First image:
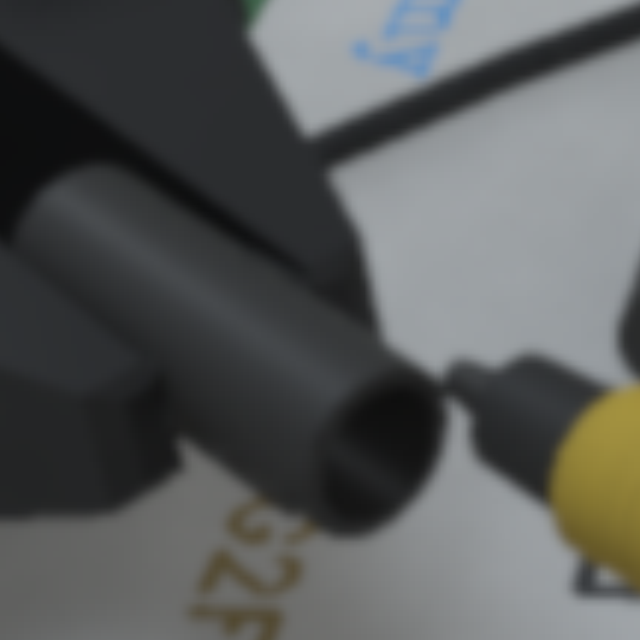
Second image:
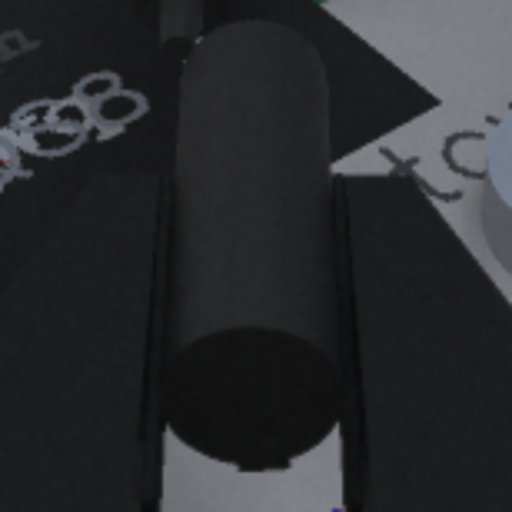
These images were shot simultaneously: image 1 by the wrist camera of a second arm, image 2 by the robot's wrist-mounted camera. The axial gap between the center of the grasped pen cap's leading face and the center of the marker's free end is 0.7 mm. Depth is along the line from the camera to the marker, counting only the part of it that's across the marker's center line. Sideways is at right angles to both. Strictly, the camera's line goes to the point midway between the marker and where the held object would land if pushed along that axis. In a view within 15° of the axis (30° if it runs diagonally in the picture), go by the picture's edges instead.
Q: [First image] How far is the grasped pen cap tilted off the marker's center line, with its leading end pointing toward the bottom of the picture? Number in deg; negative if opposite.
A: 2
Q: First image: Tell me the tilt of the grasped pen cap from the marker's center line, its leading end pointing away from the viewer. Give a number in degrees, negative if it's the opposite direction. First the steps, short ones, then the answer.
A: Leading end at (380, 454)
30 mm back along its center line: (139, 286)
If it were straight, that would be at (140, 305)
The difference has a component of 11.3 px toward the viewer
At about 9.32 px/mm, that's 11.3 / 9.32 = 1.2 mm
Its rear end leans asin(1.2 / 30) = 2° that way, so its leading end points away from the viewer
Final answer: 2
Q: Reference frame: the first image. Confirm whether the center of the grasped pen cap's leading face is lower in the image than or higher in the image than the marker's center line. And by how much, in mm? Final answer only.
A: 7.5 mm lower
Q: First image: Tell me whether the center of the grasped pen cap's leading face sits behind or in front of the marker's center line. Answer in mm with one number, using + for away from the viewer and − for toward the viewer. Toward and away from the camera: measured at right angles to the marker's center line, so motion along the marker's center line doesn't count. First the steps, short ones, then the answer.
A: The first image: leading end at (380, 454), marker at (456, 376)
The second image: leading end at (254, 78), marker at (177, 48)
Let g be the gap along the axis, d the offset away from the first image's camera, and s the offset downward in the first image
s ≈ 7.5 mm
In the first image it looks 2.1 mm out along the axis: 0.75 g - 0.67 d + 0.01 s = 2.1
In the second image it looks 2.4 mm out along the axis: 0.63 g + 0.63 d + 0.45 s = 2.4
Solving: g = 0.7 mm, d = -2.2 mm
Final answer: -2.2
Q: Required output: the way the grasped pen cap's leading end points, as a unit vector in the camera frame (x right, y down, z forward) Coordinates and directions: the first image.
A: [0.66, 0.28, -0.70]
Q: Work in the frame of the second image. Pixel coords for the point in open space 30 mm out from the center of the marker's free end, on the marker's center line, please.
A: (162, 296)
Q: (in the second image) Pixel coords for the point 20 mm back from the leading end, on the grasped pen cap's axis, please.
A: (252, 226)
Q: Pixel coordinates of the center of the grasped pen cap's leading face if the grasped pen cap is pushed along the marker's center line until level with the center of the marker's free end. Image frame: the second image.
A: (254, 74)
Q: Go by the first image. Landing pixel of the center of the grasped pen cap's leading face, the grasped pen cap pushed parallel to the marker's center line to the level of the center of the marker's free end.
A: (386, 457)
